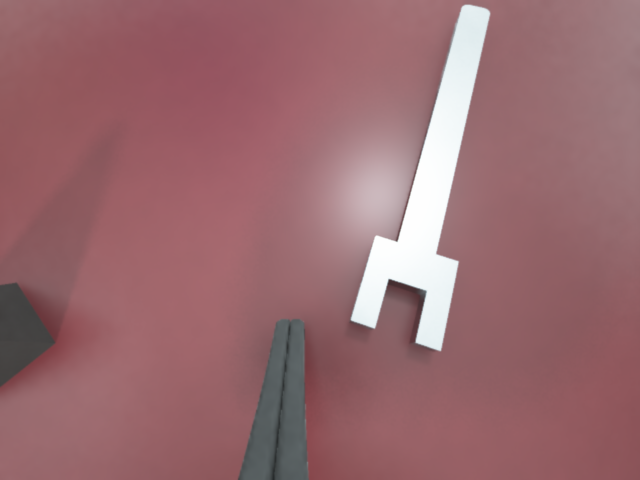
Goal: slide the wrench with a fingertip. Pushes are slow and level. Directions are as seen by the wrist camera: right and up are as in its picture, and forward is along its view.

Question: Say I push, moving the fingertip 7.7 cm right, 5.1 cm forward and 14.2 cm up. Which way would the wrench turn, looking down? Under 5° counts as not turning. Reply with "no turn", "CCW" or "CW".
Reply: no turn
